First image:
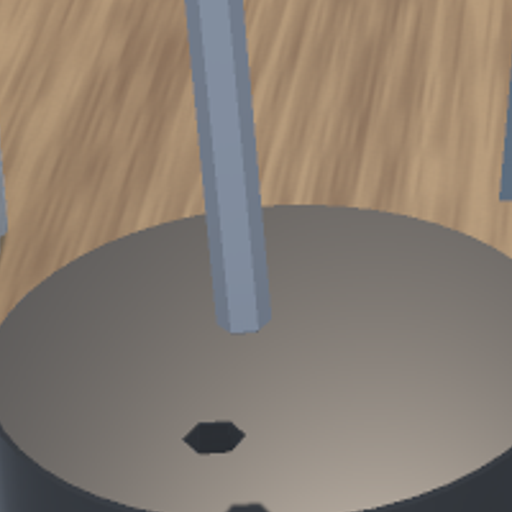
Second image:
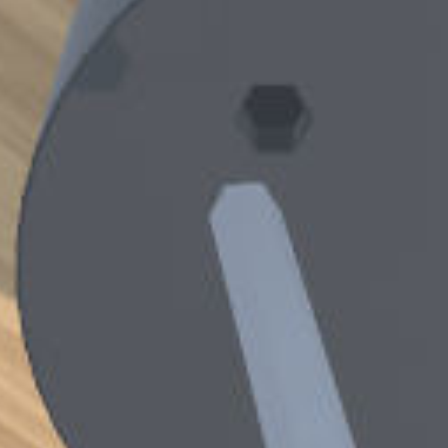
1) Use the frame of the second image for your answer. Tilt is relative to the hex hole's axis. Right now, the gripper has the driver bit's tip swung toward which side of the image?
Left
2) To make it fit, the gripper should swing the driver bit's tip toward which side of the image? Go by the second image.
Right
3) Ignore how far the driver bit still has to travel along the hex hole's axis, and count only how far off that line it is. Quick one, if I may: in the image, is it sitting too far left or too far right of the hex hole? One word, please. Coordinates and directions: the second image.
left
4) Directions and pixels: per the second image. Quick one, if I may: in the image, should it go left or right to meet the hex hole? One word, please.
right
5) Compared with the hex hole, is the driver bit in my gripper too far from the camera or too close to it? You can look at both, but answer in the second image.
It's too far from the camera.
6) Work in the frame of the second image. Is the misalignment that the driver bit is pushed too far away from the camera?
Yes
